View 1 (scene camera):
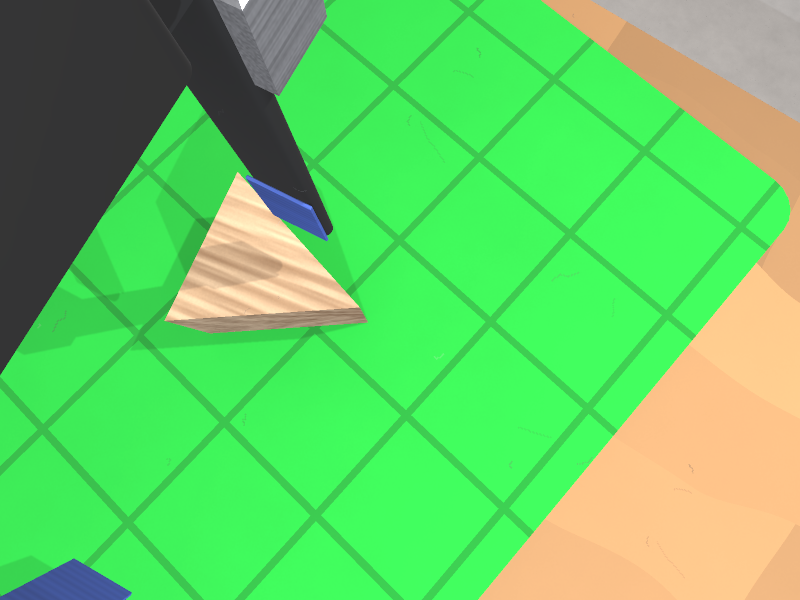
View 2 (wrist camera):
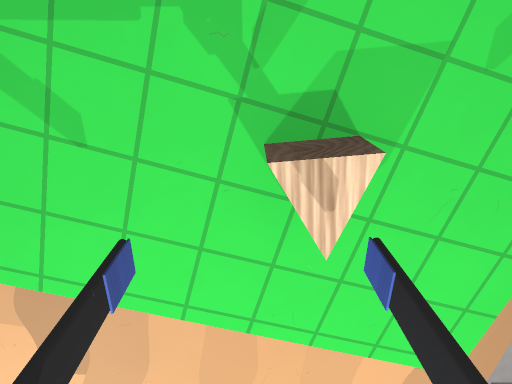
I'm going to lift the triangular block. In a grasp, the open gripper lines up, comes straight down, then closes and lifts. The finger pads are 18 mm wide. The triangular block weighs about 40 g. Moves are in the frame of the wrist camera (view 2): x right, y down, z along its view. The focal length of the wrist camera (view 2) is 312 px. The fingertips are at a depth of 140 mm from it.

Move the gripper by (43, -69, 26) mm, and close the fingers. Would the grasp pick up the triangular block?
No.
